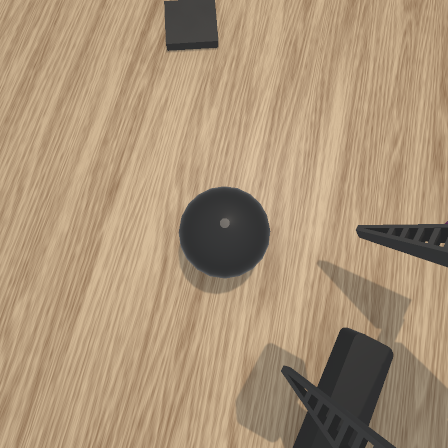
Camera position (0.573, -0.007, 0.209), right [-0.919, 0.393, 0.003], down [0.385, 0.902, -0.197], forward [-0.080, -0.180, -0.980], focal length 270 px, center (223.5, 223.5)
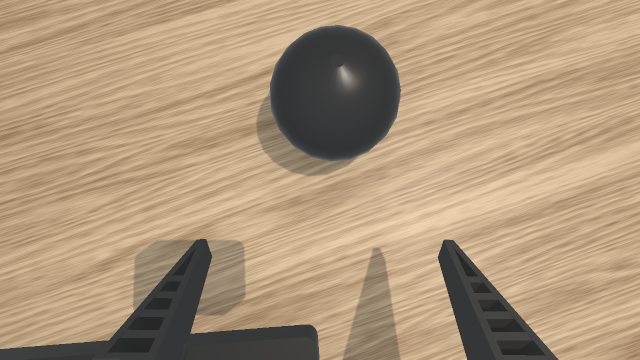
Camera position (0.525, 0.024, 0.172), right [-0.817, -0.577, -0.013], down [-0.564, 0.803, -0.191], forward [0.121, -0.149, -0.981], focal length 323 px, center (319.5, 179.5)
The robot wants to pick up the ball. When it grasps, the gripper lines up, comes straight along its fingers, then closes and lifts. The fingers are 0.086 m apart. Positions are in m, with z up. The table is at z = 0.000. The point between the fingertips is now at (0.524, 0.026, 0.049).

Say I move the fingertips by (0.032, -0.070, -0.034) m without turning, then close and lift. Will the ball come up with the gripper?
Yes

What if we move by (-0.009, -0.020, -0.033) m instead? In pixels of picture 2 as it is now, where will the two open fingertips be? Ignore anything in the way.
(274, 223) and (454, 223)

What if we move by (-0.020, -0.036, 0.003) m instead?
(307, 200) and (540, 200)

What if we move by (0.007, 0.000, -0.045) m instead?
(229, 238) and (397, 239)

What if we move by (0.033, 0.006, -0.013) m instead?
(150, 212) and (354, 212)
